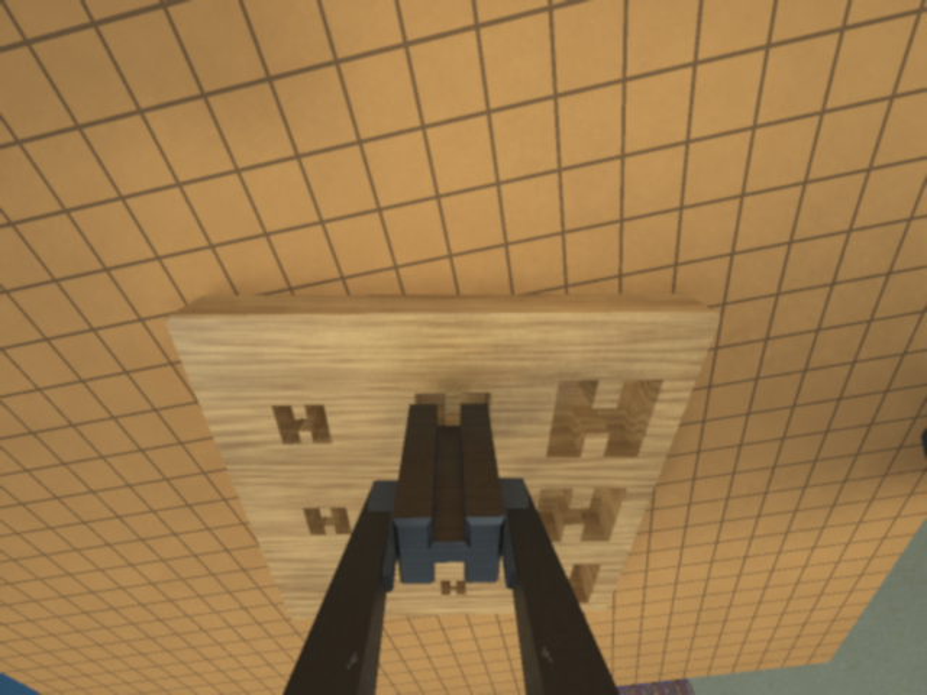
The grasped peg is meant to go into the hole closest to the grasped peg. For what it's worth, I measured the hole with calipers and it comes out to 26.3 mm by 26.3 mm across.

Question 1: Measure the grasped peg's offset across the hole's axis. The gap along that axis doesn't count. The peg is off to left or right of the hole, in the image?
Left
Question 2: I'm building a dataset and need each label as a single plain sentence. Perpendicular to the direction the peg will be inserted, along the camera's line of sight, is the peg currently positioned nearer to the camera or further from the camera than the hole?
It is positioned nearer to the camera.
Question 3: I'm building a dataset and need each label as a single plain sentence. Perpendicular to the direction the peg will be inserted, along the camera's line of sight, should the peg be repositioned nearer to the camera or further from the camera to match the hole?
It should be repositioned further from the camera.
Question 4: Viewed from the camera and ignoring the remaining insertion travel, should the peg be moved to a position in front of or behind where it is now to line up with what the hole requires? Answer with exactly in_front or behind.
behind
